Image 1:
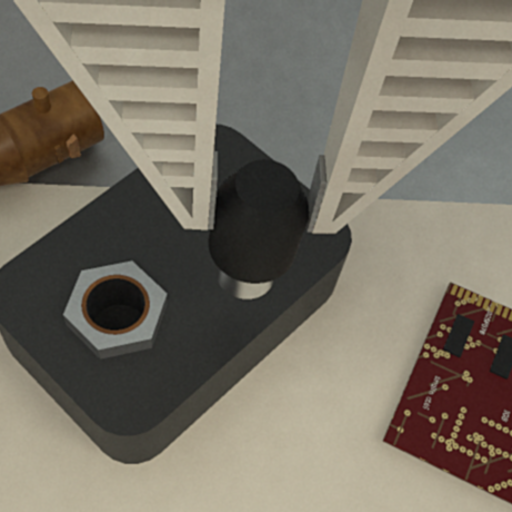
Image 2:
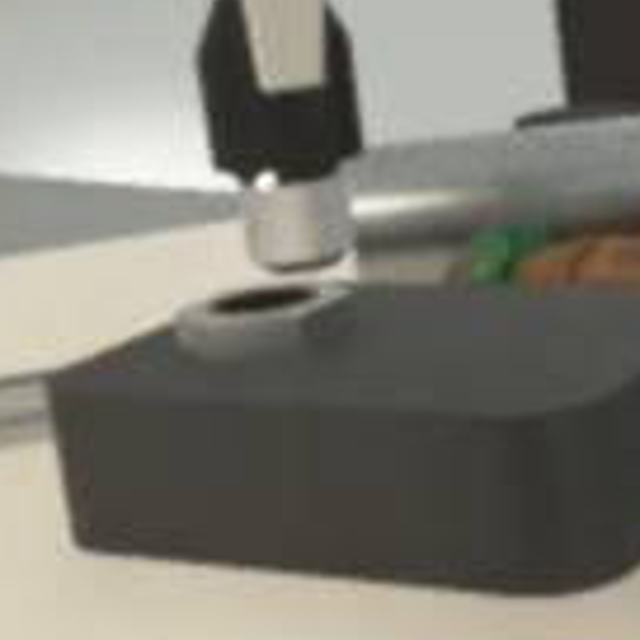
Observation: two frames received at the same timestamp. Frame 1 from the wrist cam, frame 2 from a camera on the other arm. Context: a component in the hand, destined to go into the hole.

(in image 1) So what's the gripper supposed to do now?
Swing the component's back end 3° to the left, pivoting on its leading end. Shift the component 31.0 mm to the left and 1.8 mm toward the viewer. Then guide it straight in.
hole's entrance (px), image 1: x=115, y=304
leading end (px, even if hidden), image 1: x=243, y=277
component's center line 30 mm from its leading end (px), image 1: x=263, y=202
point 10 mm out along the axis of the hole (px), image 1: x=112, y=283
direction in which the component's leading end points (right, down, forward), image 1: [-0.09, 0.44, 0.89]
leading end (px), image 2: x=303, y=264
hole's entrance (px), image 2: x=263, y=300
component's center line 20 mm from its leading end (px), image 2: x=282, y=112
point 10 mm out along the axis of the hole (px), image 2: x=253, y=233
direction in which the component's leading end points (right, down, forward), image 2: [0.10, 0.96, 0.26]
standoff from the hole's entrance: 10.8 mm
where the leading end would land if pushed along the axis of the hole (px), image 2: x=315, y=344
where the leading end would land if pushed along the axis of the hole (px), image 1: x=240, y=299

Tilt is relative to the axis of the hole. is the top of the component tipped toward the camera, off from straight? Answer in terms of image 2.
yes

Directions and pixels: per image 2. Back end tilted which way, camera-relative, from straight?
Toward the camera.
